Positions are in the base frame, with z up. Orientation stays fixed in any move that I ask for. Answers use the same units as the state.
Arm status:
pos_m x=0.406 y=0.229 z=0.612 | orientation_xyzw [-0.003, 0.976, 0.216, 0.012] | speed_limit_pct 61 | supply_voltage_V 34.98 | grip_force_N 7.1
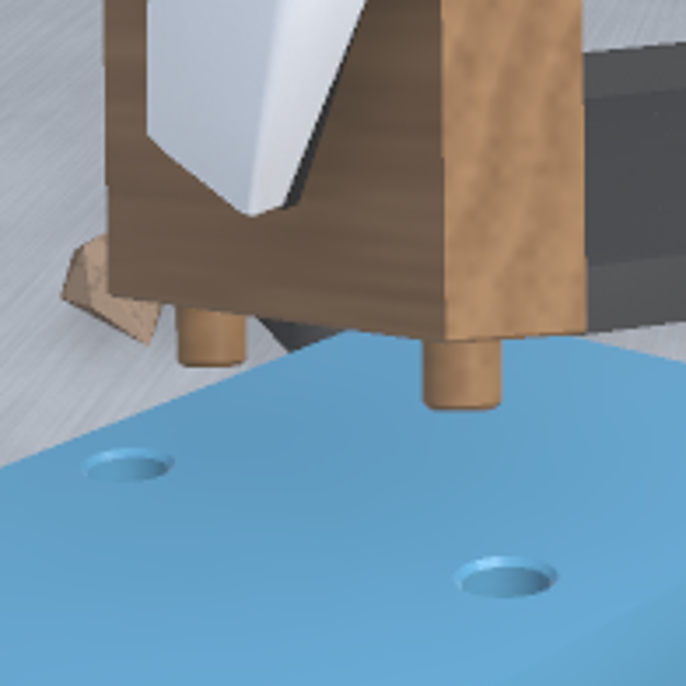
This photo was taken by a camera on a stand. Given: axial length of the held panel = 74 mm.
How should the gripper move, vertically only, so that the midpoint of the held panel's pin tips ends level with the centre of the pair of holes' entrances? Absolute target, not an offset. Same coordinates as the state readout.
x=0.406 y=0.229 z=0.600
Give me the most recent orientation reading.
[-0.003, 0.976, 0.216, 0.012]
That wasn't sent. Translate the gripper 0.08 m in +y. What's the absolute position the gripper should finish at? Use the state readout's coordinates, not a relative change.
x=0.406 y=0.309 z=0.612
